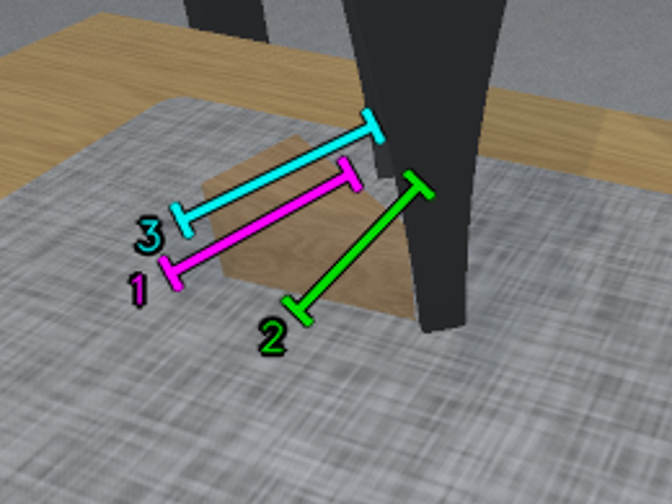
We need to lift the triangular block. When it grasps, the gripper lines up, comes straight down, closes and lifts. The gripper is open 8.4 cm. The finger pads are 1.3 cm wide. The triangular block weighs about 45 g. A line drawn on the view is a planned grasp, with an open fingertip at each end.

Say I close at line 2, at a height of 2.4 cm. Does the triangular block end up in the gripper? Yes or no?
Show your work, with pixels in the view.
Open fingertips: (297, 311) and (419, 184)
Way in: clear.
The fingers overlap it by 1.8 cm from their tips.
Width at the pads: 1.7 cm
Once gripped, the pads press on it about 15° from head-on.
Weight: about 45 g
Center of mass: (306, 226), 2.8 cm horizontally from the middle of where it's gripped
The pads can hold that.
Answer: Yes
